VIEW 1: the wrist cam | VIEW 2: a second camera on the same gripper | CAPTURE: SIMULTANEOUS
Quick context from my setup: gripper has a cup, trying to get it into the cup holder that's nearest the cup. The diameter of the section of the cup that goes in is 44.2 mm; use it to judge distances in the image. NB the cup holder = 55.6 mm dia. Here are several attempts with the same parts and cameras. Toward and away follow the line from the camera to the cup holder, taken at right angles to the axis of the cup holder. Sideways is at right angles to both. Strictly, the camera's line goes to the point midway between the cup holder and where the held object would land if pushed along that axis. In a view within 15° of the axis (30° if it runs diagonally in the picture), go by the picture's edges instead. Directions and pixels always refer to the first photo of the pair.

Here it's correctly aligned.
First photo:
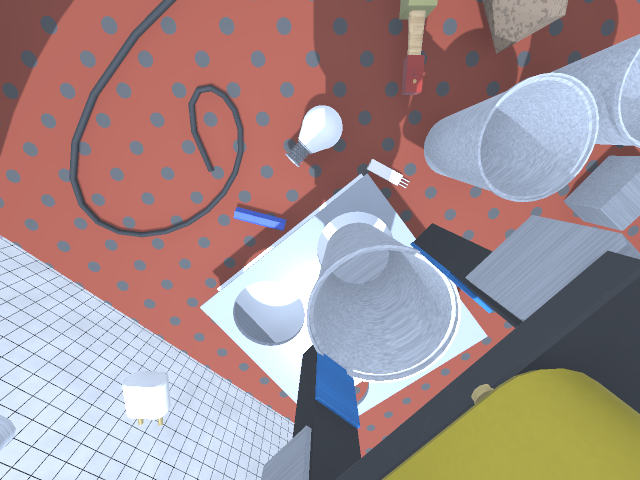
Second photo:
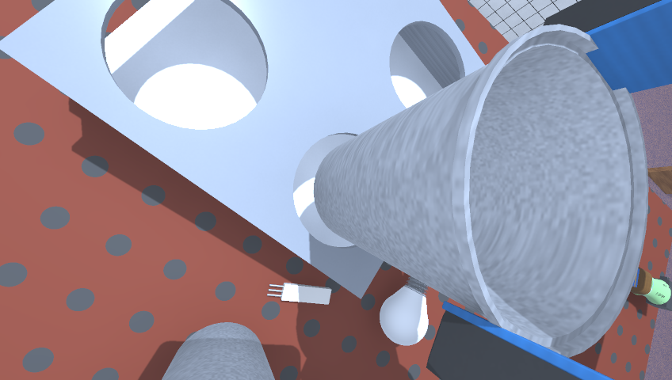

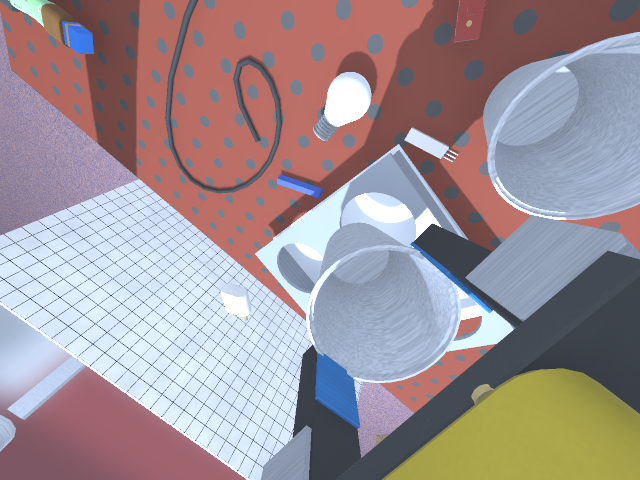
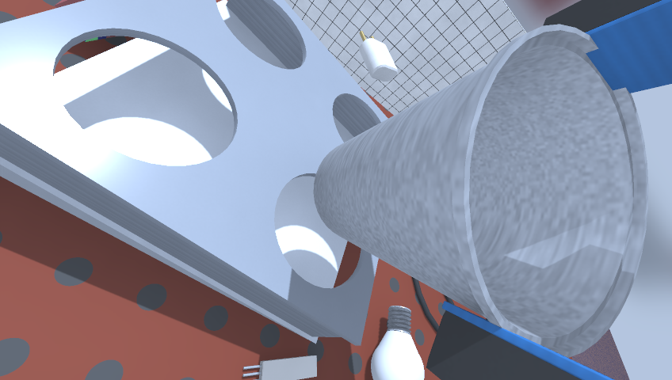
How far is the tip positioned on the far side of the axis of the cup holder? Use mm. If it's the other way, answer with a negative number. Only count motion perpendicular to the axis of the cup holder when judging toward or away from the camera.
11.1
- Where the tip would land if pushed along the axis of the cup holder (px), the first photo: x=366, y=239

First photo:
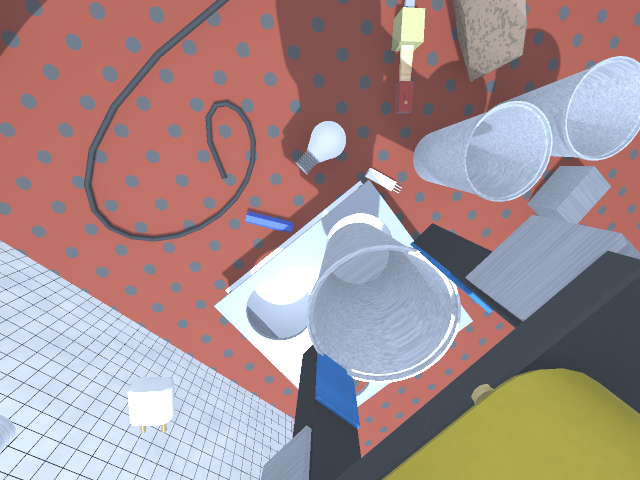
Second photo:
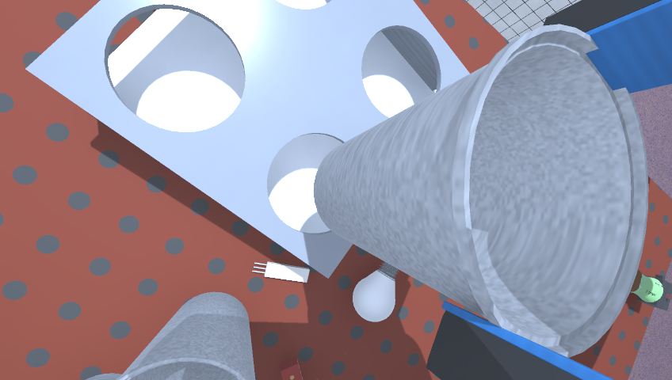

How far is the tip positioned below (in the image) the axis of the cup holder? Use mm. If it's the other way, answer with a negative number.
-3.5
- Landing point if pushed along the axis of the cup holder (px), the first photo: x=348, y=243
